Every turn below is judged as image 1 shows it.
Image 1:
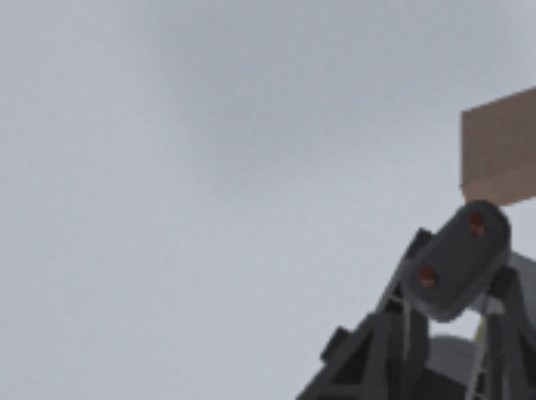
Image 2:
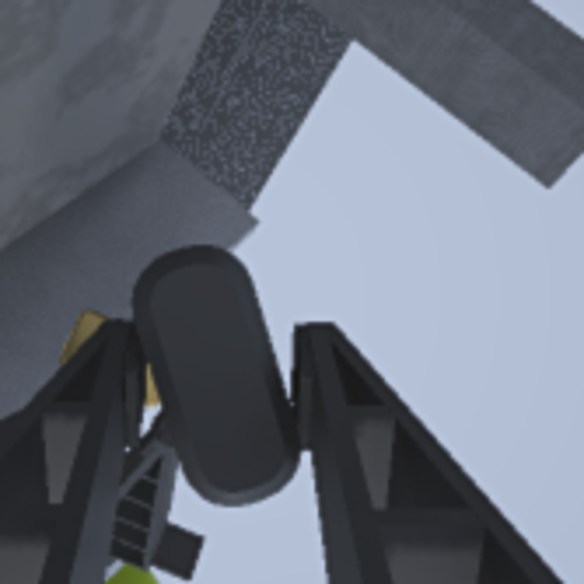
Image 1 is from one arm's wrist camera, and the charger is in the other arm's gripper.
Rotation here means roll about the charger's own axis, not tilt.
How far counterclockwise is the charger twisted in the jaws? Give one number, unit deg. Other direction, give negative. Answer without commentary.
-18
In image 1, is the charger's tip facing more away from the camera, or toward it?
Toward
